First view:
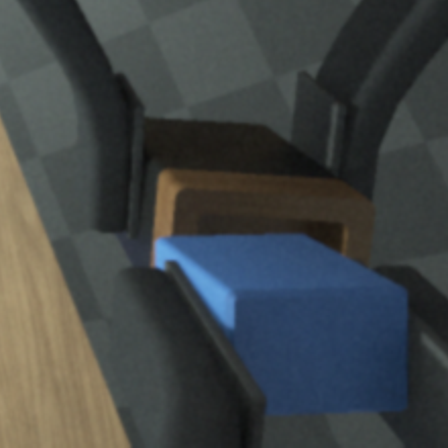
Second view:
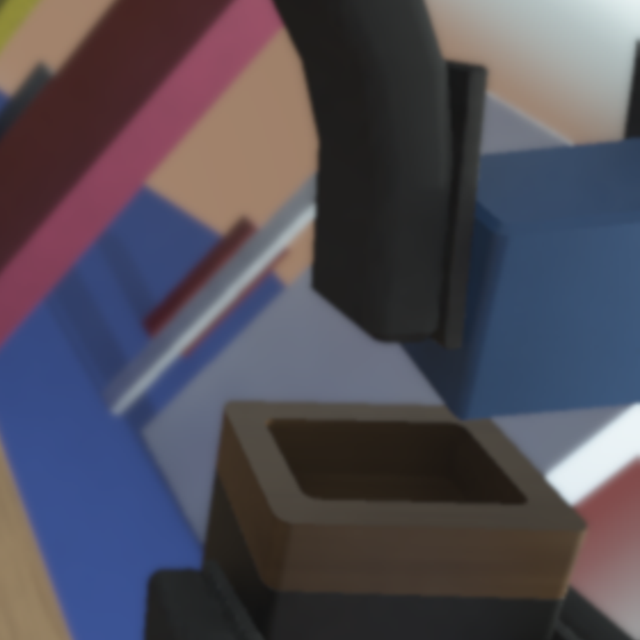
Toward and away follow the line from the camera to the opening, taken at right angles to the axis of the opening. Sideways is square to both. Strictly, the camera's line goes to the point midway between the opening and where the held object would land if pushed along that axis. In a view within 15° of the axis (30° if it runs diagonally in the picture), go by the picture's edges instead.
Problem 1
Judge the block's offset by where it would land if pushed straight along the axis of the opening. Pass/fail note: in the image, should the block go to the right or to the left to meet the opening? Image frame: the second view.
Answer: To the left
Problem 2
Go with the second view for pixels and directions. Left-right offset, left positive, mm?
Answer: -10.9 mm
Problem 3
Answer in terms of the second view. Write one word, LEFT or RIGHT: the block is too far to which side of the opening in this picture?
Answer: RIGHT
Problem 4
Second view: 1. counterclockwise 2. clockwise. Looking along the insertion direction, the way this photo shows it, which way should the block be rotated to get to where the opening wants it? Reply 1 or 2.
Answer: 2
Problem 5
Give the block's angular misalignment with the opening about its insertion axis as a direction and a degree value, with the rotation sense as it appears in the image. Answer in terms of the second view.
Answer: anticlockwise 3 deg
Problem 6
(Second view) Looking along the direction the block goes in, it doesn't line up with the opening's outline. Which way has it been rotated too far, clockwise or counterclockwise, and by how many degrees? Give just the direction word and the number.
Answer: counterclockwise 3
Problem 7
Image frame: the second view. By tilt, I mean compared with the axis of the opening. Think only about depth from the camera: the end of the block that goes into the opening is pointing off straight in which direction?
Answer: Away from the camera
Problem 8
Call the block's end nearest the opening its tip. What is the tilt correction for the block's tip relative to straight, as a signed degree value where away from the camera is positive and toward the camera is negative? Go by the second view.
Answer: -9°
